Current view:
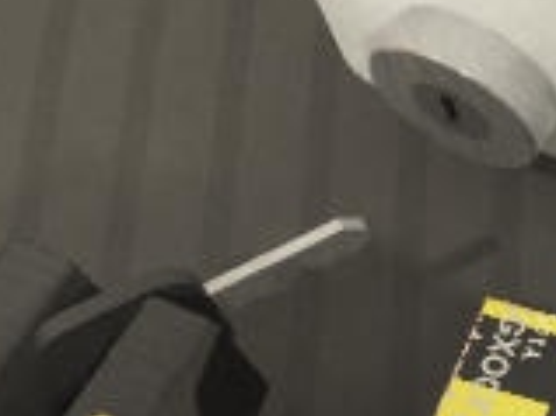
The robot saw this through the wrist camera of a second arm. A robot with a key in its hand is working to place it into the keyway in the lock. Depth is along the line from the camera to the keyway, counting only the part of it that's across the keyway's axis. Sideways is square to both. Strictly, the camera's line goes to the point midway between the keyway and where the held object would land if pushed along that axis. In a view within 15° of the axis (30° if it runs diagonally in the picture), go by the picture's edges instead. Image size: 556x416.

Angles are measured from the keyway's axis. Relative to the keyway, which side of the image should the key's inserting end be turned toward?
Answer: Left
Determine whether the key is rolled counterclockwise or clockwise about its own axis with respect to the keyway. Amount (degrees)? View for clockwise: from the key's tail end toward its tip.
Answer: Can't tell exactly from this view: probably between 13° clockwise and 17° counterclockwise. A closer look or another angle would help.
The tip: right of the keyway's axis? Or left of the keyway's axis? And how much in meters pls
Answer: Left, 0.0012 m
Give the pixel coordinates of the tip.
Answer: (366, 228)
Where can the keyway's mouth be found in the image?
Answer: (451, 111)
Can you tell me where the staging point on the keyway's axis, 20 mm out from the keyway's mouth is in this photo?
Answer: (386, 212)
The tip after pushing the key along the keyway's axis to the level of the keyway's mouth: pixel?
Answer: (447, 102)
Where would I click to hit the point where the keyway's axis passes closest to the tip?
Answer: (370, 236)
